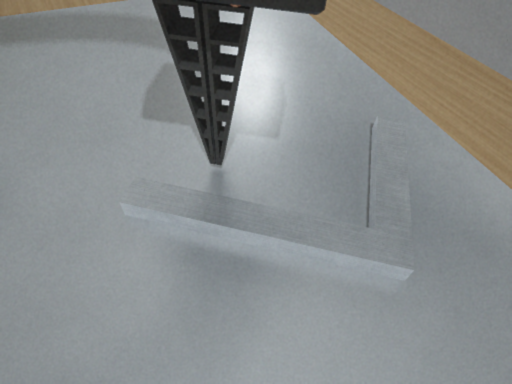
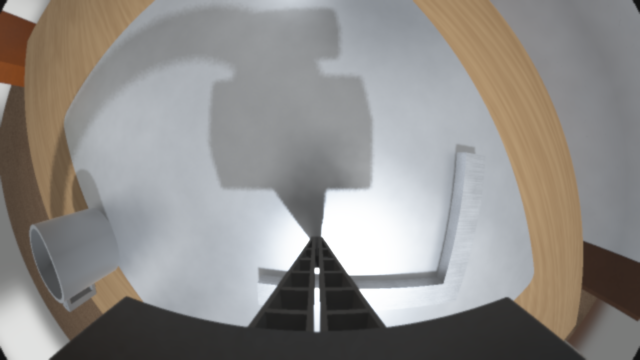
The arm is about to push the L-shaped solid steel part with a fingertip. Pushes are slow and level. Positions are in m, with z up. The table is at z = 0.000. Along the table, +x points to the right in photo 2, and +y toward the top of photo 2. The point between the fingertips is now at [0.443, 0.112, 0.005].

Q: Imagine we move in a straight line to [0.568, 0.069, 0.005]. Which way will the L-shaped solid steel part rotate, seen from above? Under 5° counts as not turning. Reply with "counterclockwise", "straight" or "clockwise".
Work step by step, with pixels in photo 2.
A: The push goes from [317, 241] to [462, 277].
In photo 2, it goes mostly right.
The center of mass is at [406, 268].
The push's line passes through the center of mass.
Pushing right, through the center of mass, slides it with almost no turn.
Answer: straight
